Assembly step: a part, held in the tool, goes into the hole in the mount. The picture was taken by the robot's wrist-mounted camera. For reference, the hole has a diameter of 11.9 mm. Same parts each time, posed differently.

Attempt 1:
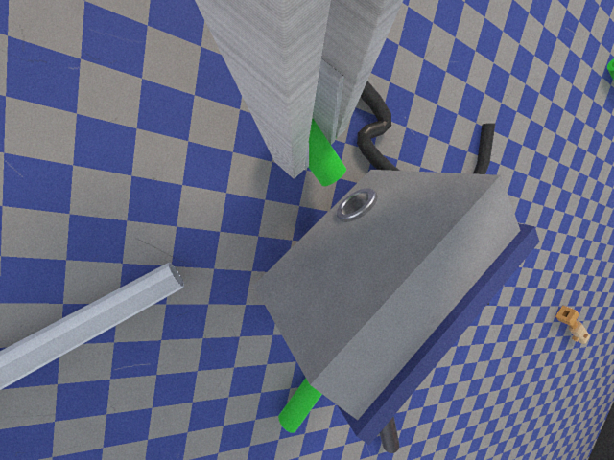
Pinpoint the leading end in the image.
(333,176)
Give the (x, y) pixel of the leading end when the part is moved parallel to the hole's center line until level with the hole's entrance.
(349,199)

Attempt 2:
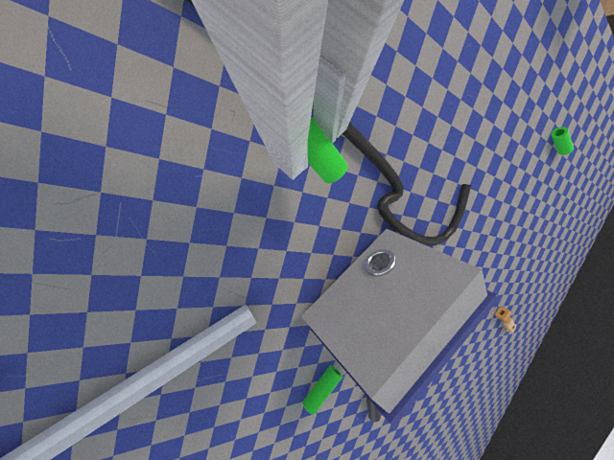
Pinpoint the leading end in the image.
(335,172)
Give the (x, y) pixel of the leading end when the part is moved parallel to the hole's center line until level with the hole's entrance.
(387,265)

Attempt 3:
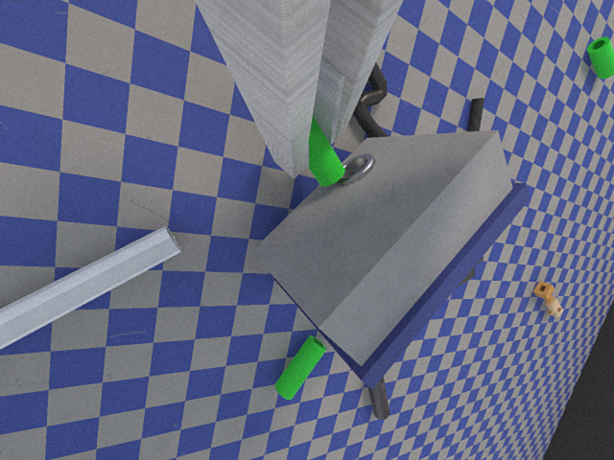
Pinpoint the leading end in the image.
(331,176)
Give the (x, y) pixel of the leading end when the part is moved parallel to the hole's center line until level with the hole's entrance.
(334,180)

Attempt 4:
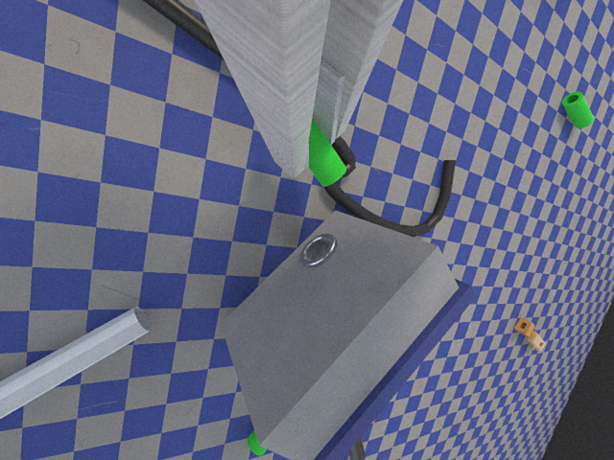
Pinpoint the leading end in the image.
(333,176)
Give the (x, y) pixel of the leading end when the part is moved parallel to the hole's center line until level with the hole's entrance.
(356,211)

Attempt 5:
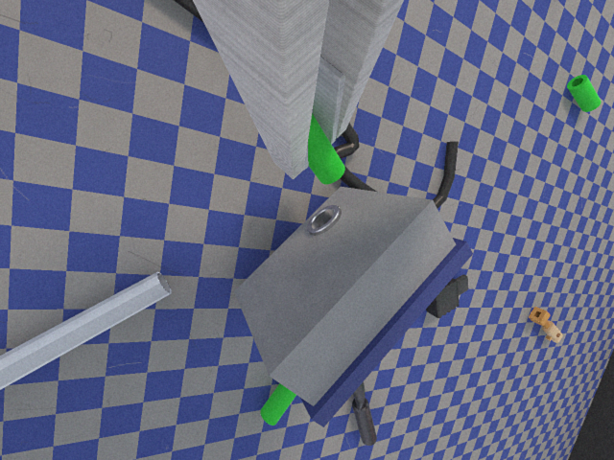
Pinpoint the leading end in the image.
(331,173)
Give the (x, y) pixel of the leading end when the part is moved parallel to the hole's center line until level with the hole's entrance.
(351,200)
